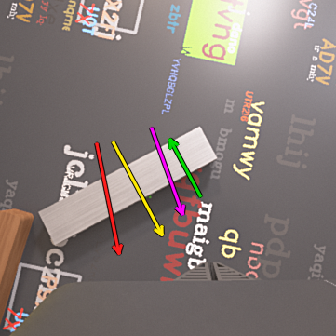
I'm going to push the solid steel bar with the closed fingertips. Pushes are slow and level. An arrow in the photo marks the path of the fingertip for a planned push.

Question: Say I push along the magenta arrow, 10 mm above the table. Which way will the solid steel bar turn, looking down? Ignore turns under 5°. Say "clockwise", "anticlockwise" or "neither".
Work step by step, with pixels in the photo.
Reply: The push goes from (151, 128) to (182, 213).
In the photo, it goes mostly down.
The center of mass is at (131, 184).
The push's line passes right of the center of mass.
Pushing down, right of the center of mass, turns it clockwise.
Answer: clockwise
